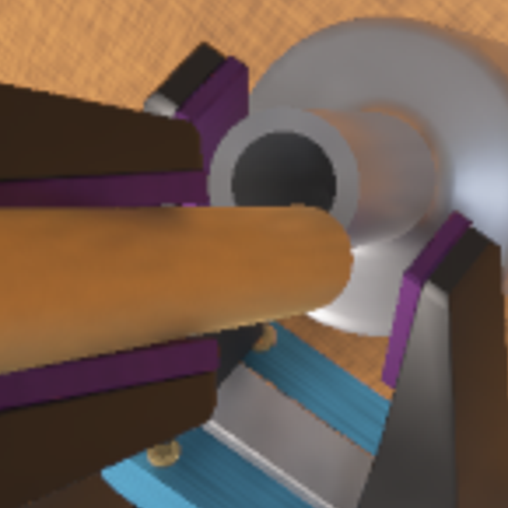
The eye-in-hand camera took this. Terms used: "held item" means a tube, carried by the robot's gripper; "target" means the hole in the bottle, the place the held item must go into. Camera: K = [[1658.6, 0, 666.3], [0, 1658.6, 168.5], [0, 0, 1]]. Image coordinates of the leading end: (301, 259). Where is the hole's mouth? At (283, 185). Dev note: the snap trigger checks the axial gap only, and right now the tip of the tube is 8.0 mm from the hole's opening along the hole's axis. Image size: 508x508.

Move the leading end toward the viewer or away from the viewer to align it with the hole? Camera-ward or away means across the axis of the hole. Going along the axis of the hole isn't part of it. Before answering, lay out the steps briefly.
Leading end at (301, 259), hole at (283, 185)
Gap along the axis ≈ 8.0 mm
Pushed straight in, it lands at (327, 253)
Its miss has a component of 32.4 px toward the viewer
Scale that way ≈ 10.0 px/mm
Offset = 32.4 / 10.0 = 3.2 mm
=> Away
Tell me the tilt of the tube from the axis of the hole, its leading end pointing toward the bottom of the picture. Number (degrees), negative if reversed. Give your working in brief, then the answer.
Leading end at (301, 259)
50 mm back along its center line: (26, 287)
If it were straight, that would be at (45, 318)
The difference has a component of 33.5 px toward the top of the picture
At about 16.02 px/mm, that's 33.5 / 16.02 = 2.1 mm
Its back end leans asin(2.1 / 50) = 2° that way, so its leading end points toward the bottom of the picture
=> 2
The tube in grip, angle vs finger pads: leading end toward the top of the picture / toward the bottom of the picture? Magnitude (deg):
2° down
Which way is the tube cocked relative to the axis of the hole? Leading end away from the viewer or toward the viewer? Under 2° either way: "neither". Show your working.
If it were straight, the tube would be seen about 19° from end-on
It's seen about 20° from end-on
Its back end leans 20 - 19 = 1° away from the viewer, so its leading end points toward the viewer
=> neither
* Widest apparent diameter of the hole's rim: 108 px
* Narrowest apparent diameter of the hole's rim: 104 px
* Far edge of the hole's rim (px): (232, 193)
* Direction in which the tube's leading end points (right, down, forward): [0.12, 0.02, 0.99]
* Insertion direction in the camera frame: [0.10, -0.02, 0.99]
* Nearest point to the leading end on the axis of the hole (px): (255, 187)
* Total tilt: 3°
